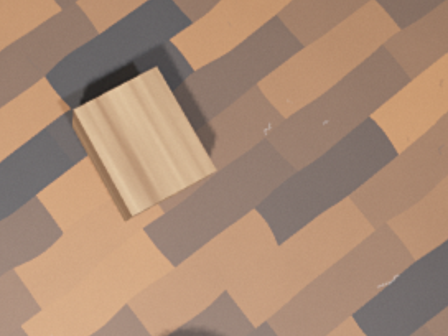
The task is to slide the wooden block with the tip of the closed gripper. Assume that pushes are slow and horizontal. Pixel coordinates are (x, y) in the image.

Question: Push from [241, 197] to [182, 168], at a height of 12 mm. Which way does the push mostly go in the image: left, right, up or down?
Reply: left

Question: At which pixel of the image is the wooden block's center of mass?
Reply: [140, 146]

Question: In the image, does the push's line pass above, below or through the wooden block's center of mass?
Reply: Through it

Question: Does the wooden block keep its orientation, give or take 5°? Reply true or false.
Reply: true
